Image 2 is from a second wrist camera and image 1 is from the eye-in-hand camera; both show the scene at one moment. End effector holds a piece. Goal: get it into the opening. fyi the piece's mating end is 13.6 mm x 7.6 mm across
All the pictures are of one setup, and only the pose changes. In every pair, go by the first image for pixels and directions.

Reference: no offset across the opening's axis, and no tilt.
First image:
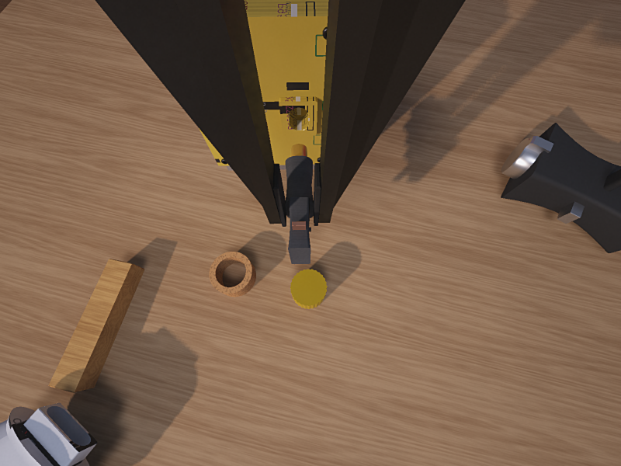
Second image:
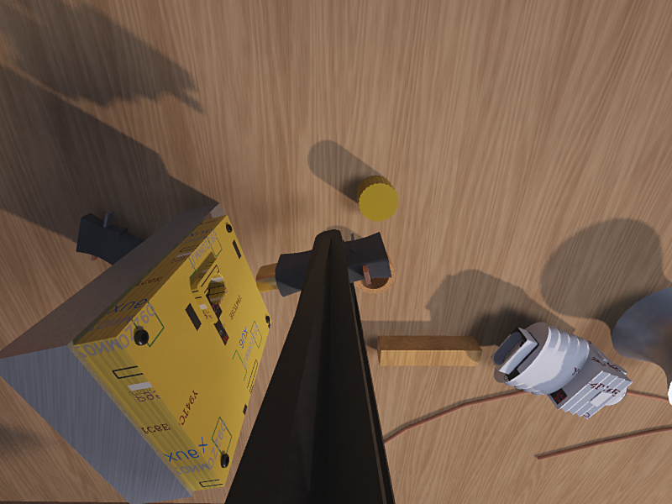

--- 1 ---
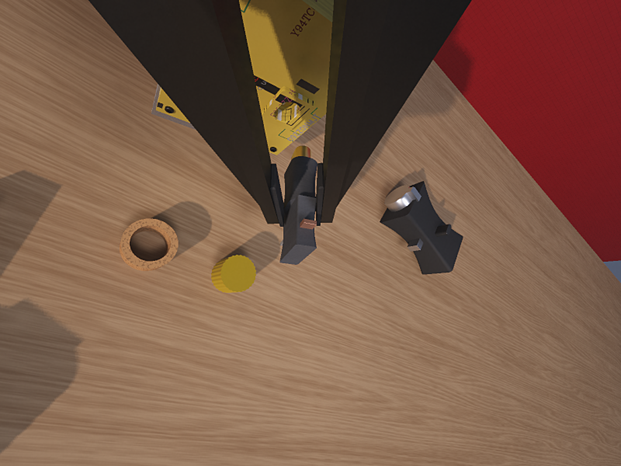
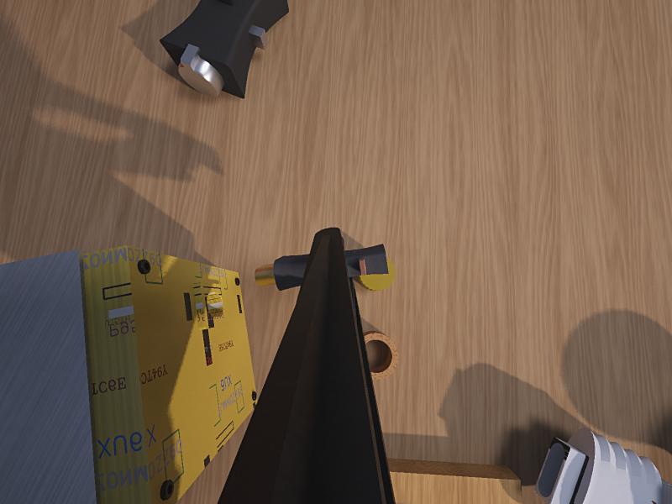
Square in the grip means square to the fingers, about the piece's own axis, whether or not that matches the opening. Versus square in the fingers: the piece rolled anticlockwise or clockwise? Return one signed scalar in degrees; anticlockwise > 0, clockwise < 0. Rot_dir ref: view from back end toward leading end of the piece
-20
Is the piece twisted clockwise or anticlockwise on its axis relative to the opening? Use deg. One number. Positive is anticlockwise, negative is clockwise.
15
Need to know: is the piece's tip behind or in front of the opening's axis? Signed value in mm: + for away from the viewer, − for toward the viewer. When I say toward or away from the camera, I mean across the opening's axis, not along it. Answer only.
1.7

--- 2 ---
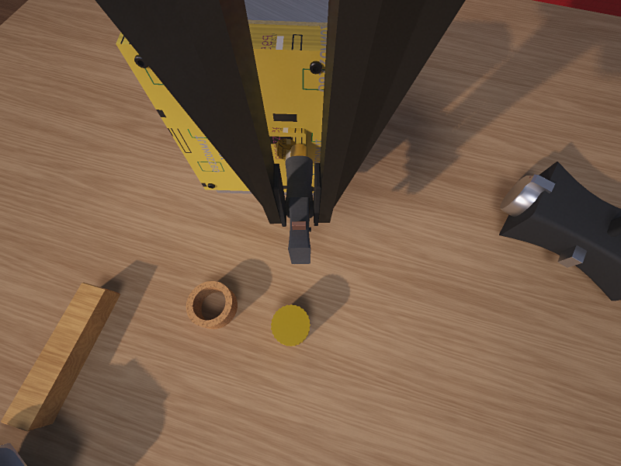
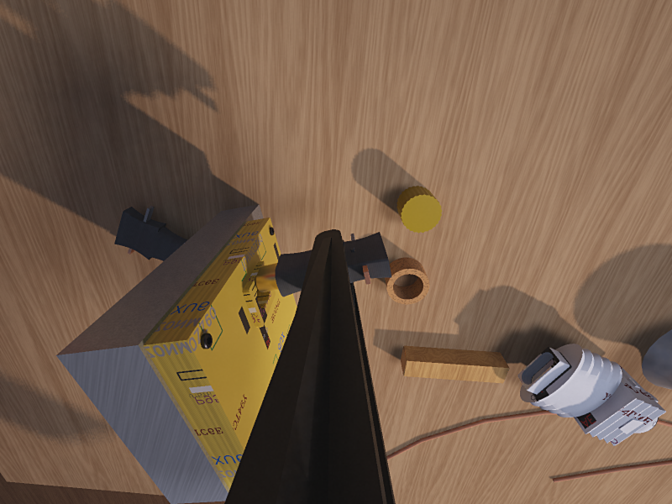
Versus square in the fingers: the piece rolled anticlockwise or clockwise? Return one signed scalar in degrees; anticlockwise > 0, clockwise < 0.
0
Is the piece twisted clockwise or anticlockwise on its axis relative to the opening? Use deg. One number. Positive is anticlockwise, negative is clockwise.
1
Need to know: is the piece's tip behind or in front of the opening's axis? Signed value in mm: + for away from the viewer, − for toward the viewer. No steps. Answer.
0.2

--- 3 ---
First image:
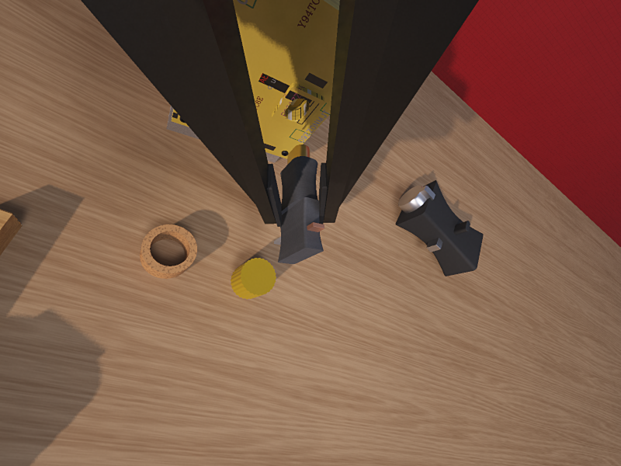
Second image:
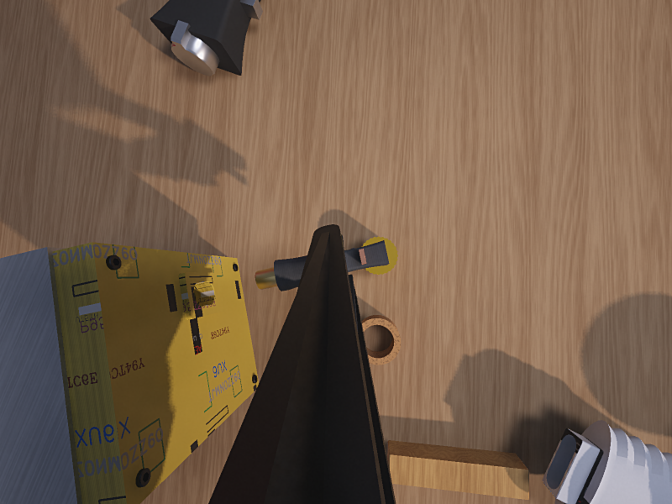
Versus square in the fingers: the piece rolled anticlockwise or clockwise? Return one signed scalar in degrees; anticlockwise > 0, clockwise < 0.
-31
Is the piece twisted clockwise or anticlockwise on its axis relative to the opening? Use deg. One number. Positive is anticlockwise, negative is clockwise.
0
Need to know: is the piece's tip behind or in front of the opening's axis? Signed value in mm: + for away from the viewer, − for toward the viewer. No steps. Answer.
0.3
